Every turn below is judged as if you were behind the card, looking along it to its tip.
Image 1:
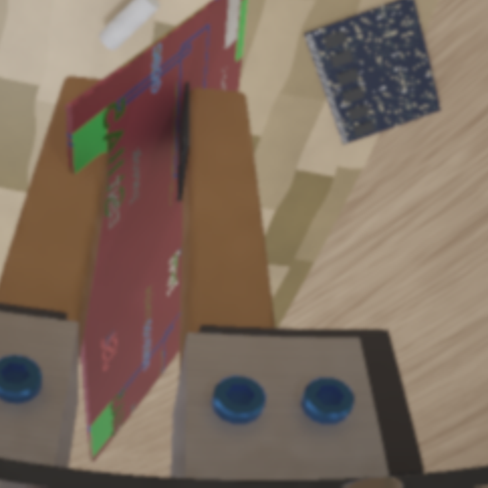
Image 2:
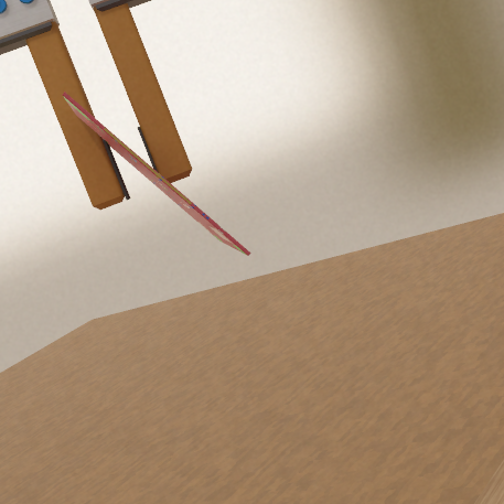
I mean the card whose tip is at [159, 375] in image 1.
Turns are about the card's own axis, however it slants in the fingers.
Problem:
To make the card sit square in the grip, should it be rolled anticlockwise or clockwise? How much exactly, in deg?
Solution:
28° anticlockwise

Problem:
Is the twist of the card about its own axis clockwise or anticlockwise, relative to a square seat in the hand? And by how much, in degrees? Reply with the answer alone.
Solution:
28° clockwise

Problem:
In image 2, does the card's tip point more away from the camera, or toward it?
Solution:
Toward
